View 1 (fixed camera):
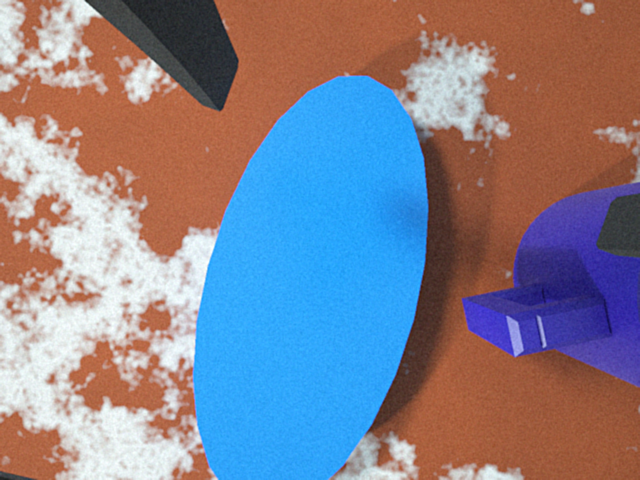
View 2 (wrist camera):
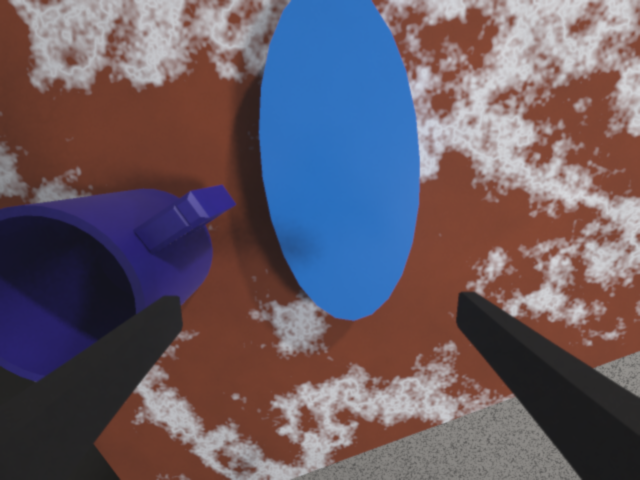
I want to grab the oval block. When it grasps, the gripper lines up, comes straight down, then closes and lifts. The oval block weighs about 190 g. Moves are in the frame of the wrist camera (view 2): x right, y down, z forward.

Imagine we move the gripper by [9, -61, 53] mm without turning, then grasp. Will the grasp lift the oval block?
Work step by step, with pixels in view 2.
Open fingertips: [244, 168] and [428, 166]
Their height above the table: 17 mm
Way in: clear.
The fingers overlap it by 4 mm from their tips.
Width at the pads: 78 mm
Once gripped, the pads press on it head-on.
Weight: about 190 g
Center of mass: [339, 169], 2 mm horizontally from the middle of where it's gripped
The pads can hold that.
Answer: Yes.

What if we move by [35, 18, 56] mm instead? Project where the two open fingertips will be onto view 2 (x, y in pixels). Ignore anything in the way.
[297, 321] and [478, 318]

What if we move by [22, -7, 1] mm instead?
[246, 290] and [518, 287]

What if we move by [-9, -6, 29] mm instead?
[190, 283] and [408, 280]

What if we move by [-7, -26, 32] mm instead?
[198, 236] and [410, 233]

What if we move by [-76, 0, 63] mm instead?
[90, 284] and [265, 282]

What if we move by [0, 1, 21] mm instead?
[203, 301] and [435, 298]

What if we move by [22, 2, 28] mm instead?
[262, 302] and [480, 299]
